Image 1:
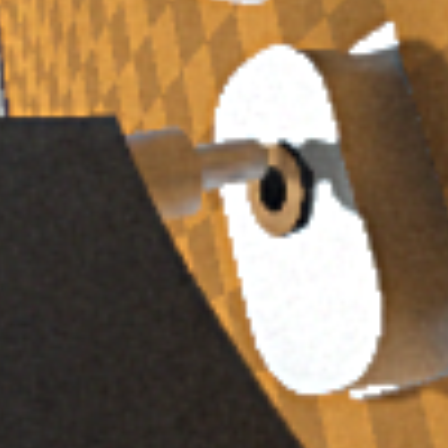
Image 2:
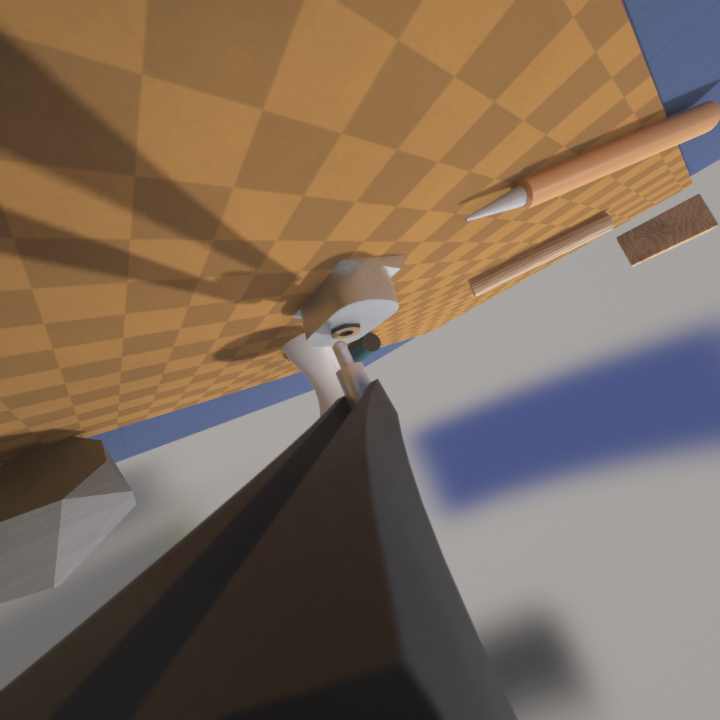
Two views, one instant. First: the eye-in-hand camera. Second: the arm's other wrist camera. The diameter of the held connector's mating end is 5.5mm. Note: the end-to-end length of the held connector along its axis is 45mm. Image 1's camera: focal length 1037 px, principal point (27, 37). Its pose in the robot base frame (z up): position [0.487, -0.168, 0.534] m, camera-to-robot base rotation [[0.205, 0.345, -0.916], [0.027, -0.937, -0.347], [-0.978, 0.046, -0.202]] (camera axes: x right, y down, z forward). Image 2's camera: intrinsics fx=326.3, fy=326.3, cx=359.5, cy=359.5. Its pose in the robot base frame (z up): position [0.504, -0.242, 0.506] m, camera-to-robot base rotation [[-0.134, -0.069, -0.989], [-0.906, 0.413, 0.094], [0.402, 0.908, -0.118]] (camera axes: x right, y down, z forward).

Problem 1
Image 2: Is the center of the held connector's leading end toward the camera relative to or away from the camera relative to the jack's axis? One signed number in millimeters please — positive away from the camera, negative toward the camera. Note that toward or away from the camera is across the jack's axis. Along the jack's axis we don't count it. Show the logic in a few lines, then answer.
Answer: Image 2: leading end at (337, 343), jack at (346, 333)
Image 1: leading end at (259, 156), jack at (272, 189)
Let g be the gap along the axis, d the offset away from image 2's camera, and s the offset to the right in image 2
s ≈ -4.0 mm
In image 2 it looks 2.9 mm out along the axis: 0.94 g + 0.33 d + 0.01 s = 2.9
In image 1 it looks -4.0 mm across the axis (down is positive): -0.61 d + 0.79 s = -4.0
Solving: g = 2.6 mm, d = 1.4 mm
Answer: 1.4
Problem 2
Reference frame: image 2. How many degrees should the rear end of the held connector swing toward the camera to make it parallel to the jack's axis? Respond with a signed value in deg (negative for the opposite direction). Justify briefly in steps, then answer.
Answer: If it were straight, the held connector would be seen about 72° from end-on
It's seen about 70° from end-on
Its rear end leans 72 - 70 = 2° toward the camera, so its leading end points away from the camera
Answer: -2
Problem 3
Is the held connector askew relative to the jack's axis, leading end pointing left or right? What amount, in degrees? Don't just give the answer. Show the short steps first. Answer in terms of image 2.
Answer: Leading end at (337, 343)
20 mm back along its center line: (358, 390)
If it were straight, that would be at (350, 393)
The difference has a component of 9.1 px right
At about 2.74 px/mm, that's 9.1 / 2.74 = 3.3 mm
Its rear end leans asin(3.3 / 20) = 9° that way, so its leading end points left
Answer: 9° left
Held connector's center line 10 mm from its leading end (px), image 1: (187, 170)
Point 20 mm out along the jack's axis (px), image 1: (128, 191)
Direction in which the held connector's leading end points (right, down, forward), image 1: [0.93, -0.12, 0.34]
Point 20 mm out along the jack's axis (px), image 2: (358, 383)
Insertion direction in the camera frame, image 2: [-0.24, -0.94, 0.24]
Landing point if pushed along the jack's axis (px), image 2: (336, 337)
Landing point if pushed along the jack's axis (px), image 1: (277, 156)
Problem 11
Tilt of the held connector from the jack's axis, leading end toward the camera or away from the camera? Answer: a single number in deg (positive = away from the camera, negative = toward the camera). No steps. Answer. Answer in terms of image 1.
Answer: -4
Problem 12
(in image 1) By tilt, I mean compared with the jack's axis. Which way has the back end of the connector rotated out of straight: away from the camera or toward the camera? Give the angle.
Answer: Away from the camera, 4°
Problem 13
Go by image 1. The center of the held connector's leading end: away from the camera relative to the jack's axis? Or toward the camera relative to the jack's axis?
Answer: Toward
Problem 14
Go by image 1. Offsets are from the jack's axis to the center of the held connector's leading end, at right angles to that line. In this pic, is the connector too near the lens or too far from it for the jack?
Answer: Too near
